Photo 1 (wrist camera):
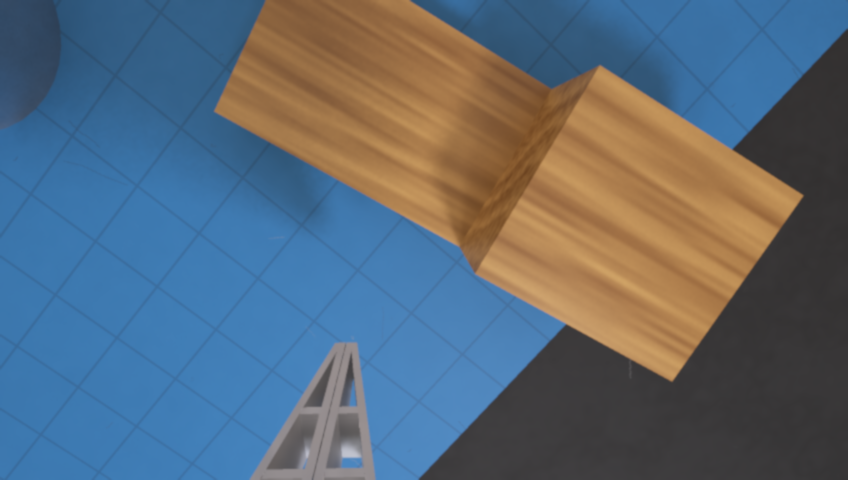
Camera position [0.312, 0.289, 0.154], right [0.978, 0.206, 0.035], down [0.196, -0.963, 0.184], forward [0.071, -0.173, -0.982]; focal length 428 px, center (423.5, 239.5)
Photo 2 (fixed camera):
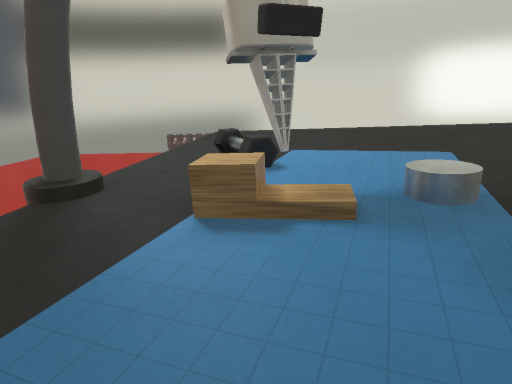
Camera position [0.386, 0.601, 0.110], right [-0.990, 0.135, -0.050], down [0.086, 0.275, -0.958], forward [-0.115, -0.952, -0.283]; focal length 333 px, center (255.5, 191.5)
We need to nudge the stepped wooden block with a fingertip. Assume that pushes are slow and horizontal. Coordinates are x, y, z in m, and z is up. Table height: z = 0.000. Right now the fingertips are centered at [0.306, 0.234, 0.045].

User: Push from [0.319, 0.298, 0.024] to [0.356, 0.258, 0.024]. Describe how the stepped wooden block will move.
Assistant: It slides, and turns counterclockwise by about 25° (seen from above).
